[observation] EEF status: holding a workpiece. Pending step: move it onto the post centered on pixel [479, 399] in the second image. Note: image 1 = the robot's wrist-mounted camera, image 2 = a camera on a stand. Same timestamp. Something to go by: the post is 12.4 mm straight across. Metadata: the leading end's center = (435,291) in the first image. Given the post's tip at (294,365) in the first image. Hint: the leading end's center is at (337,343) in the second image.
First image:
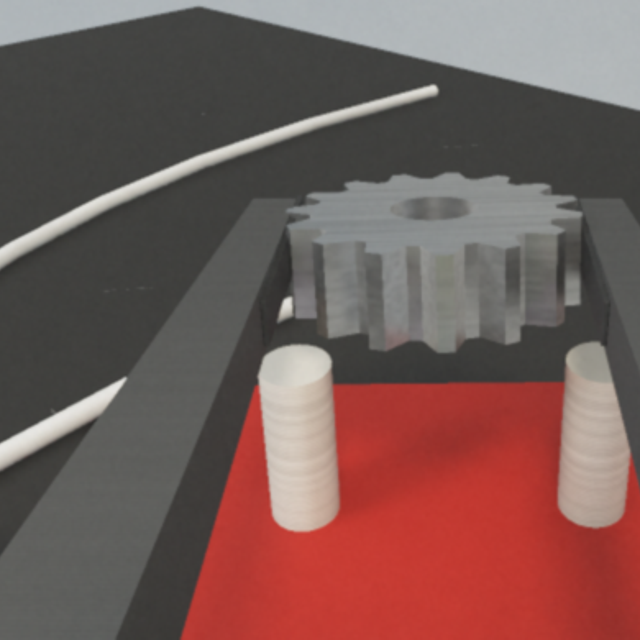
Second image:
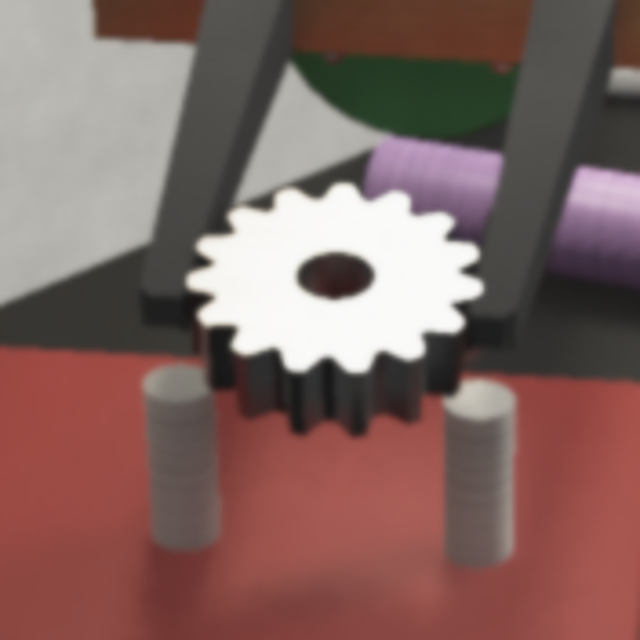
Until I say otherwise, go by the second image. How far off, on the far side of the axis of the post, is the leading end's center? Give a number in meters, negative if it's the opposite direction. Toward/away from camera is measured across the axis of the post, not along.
-0.0012
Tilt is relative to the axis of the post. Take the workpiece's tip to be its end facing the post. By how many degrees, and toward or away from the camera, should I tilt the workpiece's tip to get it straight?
9.2 degrees, toward the camera.
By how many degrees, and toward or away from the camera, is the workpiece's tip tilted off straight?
9.2 degrees, away from the camera.
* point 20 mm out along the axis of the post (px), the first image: (286,261)
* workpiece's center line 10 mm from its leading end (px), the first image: (434,235)
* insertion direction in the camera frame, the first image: [0.00, 0.91, 0.40]
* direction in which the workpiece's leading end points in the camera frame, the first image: [0.02, 0.97, 0.25]
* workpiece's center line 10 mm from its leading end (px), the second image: (335,298)
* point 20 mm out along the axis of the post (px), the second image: (480,298)
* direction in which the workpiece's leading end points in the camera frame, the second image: [-0.02, 0.72, 0.70]
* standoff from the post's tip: 0.0119 m
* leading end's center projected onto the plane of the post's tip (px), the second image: (338,403)
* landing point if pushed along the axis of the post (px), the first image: (436,350)
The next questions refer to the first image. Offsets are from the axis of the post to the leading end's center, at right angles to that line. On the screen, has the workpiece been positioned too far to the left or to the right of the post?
It has been positioned too far to the right.
